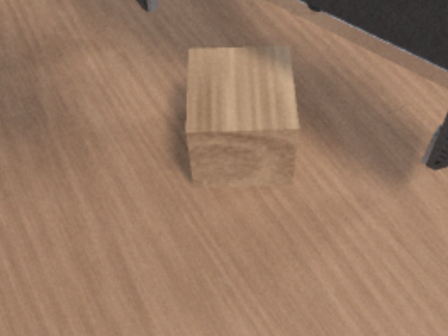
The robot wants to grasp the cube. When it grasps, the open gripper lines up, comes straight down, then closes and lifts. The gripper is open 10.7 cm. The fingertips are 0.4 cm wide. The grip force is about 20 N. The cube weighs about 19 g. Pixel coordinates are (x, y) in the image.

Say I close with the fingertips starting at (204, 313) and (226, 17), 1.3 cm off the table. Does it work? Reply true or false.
true
